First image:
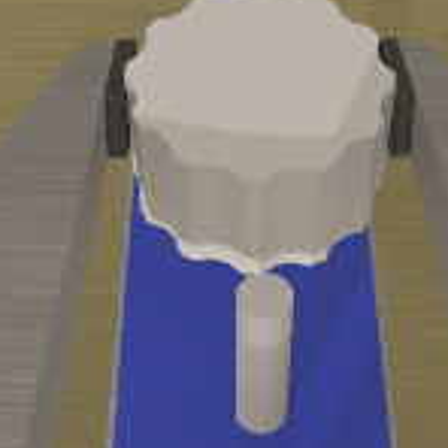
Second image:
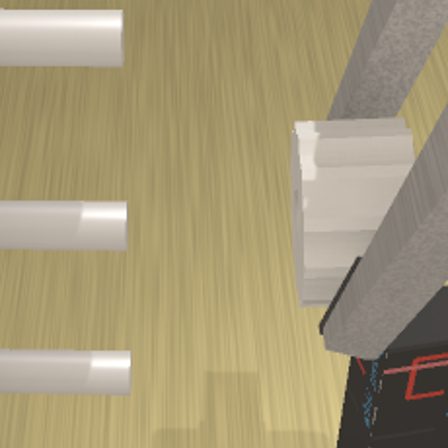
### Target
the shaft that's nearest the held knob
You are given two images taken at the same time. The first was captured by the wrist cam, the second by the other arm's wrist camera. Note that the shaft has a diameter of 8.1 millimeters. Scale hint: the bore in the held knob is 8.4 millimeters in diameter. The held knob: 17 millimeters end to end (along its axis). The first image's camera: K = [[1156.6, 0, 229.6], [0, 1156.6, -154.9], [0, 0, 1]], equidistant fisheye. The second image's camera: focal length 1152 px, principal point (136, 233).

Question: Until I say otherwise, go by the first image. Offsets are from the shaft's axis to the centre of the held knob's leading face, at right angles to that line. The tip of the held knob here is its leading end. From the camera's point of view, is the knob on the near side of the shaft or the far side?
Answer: The near side.

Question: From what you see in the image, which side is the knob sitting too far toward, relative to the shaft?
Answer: The left

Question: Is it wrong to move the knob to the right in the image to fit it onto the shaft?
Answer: No

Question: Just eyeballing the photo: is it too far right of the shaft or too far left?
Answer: It's too far left.

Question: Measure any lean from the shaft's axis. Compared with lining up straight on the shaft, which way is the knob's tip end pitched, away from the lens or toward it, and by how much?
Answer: Away from the lens, 3°
